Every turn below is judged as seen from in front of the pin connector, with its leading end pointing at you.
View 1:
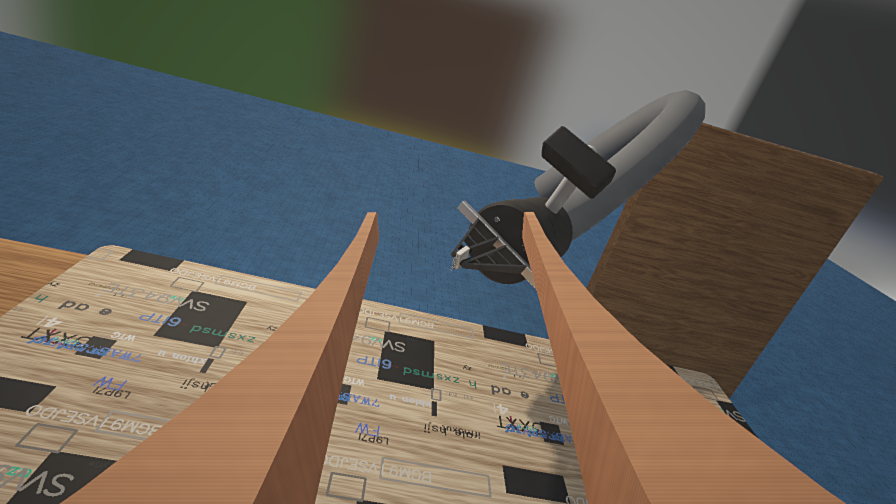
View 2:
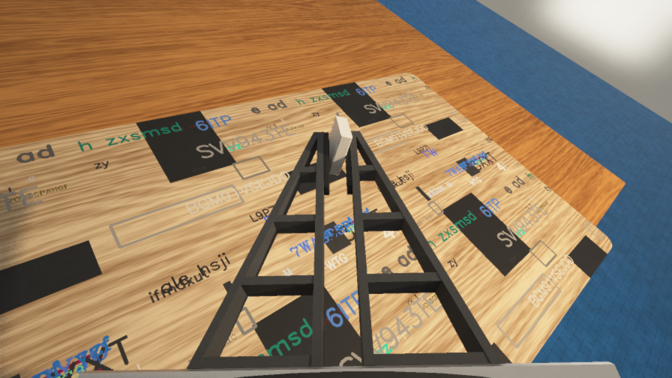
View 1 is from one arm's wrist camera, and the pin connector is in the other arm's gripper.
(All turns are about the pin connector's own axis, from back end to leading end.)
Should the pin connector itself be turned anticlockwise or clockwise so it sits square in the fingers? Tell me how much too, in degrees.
clockwise, 17.7 deg
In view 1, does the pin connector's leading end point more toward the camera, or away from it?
toward
